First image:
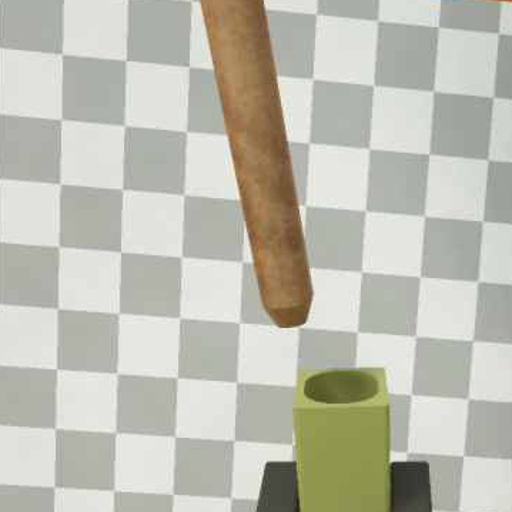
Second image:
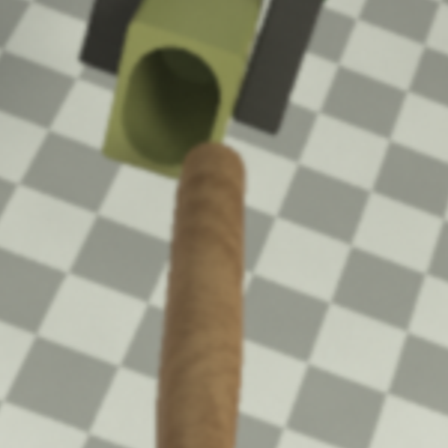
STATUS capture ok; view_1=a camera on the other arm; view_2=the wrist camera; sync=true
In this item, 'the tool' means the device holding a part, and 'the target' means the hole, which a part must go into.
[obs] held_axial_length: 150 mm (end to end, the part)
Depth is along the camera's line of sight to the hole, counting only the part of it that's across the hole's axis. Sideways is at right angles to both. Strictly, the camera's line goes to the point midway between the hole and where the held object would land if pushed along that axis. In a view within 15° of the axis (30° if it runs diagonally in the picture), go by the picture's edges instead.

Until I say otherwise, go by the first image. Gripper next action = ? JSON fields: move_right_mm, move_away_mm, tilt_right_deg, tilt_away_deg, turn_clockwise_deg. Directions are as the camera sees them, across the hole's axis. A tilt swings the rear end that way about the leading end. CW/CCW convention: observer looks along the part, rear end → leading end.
{"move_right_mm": 8.2, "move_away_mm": -3.1, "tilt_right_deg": 7, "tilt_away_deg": -2, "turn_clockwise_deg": 0}
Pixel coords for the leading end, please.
[292, 322]
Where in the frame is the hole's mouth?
[341, 386]
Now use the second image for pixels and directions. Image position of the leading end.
[210, 173]
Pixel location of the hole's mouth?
[170, 107]
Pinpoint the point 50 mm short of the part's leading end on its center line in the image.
[199, 369]
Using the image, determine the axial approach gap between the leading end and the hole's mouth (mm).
11.4 mm
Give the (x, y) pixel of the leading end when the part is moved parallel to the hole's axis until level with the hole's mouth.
[221, 141]
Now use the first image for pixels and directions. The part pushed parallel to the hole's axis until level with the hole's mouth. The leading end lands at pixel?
[296, 382]
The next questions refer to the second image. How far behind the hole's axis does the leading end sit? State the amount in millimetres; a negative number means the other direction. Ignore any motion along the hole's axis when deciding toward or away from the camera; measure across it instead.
1.8
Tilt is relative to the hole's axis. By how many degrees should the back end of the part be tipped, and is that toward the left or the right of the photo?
7°, toward the left.
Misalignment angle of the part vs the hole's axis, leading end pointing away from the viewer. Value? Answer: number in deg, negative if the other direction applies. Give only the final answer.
-1
